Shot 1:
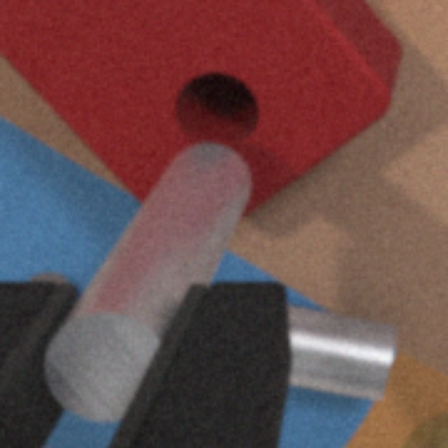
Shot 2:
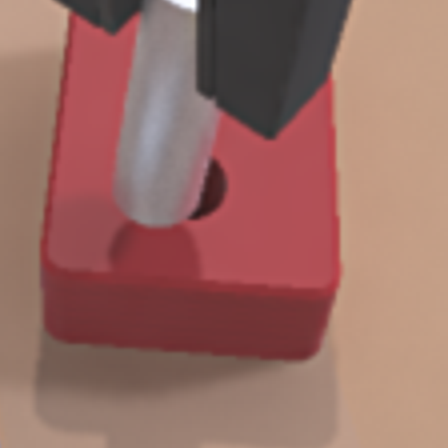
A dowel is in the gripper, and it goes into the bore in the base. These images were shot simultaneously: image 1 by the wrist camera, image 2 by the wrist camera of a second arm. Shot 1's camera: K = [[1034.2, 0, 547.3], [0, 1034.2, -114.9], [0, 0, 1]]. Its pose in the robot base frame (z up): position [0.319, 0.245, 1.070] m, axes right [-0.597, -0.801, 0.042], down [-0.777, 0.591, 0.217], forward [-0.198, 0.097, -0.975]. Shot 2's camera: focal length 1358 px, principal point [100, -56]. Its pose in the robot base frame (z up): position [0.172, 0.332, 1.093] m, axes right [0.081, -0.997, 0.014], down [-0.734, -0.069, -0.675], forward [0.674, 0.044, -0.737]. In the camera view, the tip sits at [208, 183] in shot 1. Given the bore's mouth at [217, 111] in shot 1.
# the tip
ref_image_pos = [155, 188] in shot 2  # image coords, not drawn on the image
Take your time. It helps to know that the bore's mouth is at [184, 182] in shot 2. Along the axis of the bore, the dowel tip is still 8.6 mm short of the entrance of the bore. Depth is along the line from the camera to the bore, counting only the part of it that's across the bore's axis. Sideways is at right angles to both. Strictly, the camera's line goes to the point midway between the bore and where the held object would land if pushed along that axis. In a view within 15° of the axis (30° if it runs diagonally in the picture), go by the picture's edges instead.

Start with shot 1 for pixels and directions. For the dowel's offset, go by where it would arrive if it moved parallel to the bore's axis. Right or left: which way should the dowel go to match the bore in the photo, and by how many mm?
Left, 4.6 mm
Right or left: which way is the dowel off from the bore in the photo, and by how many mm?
Right, 4.6 mm
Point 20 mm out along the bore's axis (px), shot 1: [179, 170]
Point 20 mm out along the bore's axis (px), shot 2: [193, 107]
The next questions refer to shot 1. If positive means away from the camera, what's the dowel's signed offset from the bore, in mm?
+6.8 mm
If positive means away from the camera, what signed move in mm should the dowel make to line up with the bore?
-6.8 mm
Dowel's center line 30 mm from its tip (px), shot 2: [183, 60]
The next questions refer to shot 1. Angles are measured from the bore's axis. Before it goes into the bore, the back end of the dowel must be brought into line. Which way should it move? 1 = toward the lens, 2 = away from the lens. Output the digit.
2
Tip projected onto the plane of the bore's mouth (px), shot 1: [223, 157]
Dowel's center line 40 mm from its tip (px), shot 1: [127, 329]
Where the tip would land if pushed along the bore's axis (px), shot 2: [153, 218]
